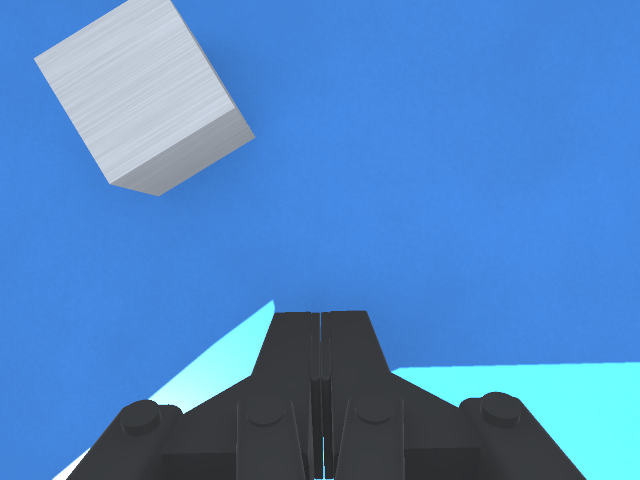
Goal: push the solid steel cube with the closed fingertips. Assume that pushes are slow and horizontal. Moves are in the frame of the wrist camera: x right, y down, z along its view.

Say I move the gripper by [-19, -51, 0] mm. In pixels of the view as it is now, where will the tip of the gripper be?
[216, 73]

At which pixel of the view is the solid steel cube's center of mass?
[158, 102]

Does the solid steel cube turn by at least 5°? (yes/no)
yes

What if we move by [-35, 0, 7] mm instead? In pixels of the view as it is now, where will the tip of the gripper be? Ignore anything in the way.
[142, 349]

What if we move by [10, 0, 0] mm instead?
[380, 358]

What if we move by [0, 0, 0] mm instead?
[321, 361]

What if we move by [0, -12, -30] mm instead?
[322, 315]

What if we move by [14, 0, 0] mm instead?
[397, 357]
